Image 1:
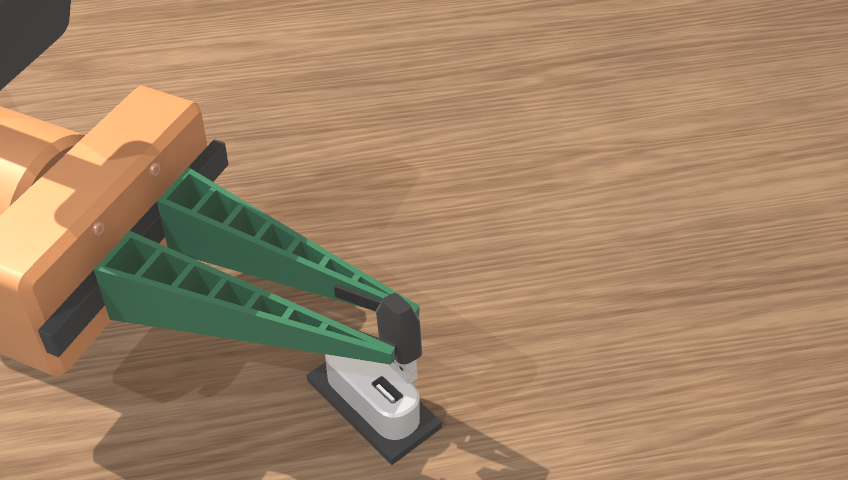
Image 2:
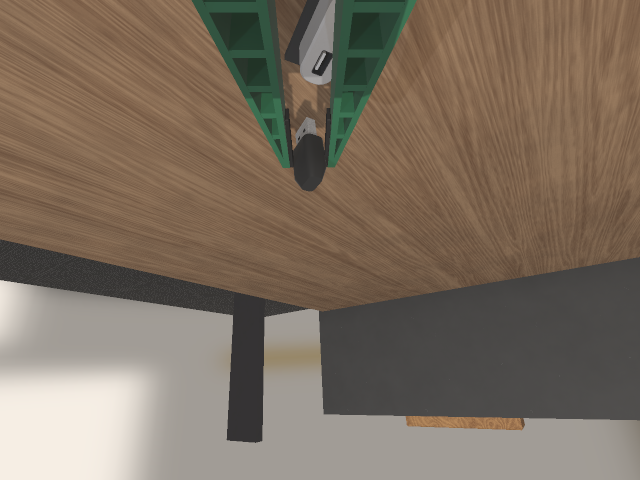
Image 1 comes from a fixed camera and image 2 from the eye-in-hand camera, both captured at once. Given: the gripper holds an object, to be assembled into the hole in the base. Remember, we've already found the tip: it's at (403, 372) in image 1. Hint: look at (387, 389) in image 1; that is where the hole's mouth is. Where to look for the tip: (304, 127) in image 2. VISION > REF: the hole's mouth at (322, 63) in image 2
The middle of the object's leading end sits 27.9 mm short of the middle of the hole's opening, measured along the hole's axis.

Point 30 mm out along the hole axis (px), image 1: (384, 339)
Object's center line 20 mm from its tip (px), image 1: (399, 332)
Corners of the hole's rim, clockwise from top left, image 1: (371, 383), (381, 376), (402, 396), (392, 403)
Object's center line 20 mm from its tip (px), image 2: (308, 159)
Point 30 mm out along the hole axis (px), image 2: (325, 112)
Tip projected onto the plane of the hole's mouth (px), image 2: (303, 83)
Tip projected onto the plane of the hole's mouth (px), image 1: (404, 418)
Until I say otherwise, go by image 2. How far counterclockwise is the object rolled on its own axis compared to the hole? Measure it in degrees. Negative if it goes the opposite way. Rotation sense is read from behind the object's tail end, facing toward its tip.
-4
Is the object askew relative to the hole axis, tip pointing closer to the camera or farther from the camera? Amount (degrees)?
5° farther
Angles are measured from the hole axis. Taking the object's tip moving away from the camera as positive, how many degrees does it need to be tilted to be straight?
-5°
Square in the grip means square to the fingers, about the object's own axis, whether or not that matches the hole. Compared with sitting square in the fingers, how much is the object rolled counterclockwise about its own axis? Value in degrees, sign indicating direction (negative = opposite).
-29
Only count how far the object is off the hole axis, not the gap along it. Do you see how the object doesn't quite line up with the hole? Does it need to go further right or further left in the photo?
It needs to go further right.
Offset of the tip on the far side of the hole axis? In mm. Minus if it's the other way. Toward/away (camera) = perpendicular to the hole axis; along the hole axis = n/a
11.2
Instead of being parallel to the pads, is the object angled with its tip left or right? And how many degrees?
4° left
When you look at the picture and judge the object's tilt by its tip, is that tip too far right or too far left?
The tip is too far left.
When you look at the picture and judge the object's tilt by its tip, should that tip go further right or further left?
The tip should go further right.
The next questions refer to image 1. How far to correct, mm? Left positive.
6.2 mm
